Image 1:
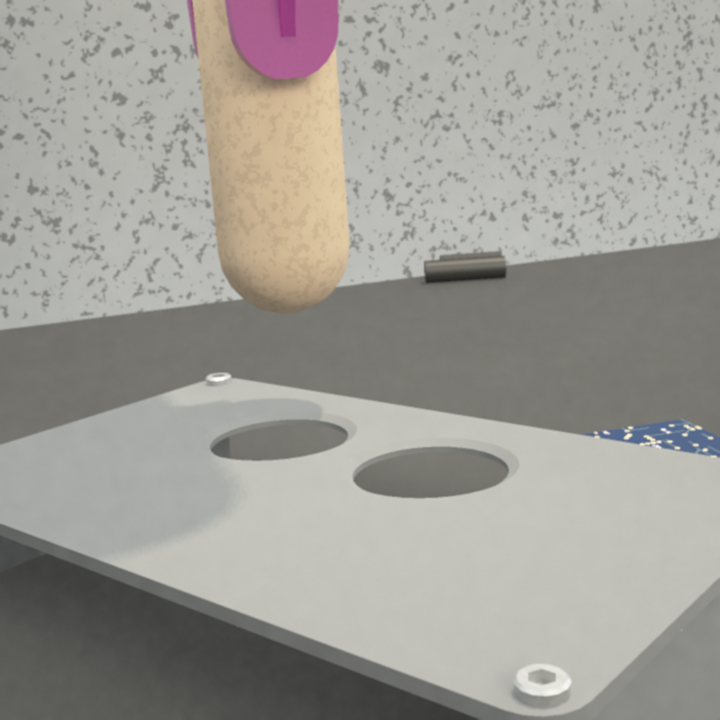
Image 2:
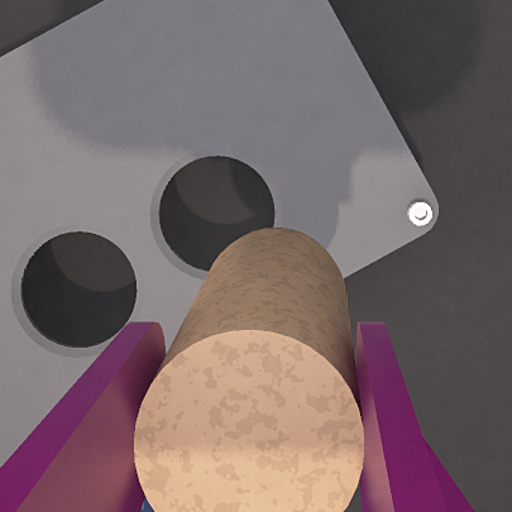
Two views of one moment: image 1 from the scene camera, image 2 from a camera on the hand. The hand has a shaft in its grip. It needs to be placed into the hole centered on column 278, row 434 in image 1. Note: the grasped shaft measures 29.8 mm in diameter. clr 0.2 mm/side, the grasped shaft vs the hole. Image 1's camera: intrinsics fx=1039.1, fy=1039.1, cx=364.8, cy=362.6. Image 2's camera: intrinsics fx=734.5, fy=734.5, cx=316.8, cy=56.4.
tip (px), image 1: (289, 310)
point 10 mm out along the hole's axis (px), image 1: (274, 390)
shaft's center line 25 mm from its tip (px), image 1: (279, 201)
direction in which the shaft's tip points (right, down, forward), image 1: [0.07, 0.97, 0.24]
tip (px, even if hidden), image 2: (278, 280)
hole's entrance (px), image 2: (216, 214)
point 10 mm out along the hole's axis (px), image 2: (210, 223)
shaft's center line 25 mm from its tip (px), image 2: (271, 319)
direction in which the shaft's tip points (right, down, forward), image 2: [0.00, 0.00, 1.00]
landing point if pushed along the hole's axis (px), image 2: (283, 252)
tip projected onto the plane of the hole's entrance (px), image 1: (297, 408)

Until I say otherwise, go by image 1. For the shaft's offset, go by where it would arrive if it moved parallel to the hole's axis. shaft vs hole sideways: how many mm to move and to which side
4.7 mm, left

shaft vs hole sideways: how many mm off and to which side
4.7 mm, right

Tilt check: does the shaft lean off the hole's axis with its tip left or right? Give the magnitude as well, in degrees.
0.0°

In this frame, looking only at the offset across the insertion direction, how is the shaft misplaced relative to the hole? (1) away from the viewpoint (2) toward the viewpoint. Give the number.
1

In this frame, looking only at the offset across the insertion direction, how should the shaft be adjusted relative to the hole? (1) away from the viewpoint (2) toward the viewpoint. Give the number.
2
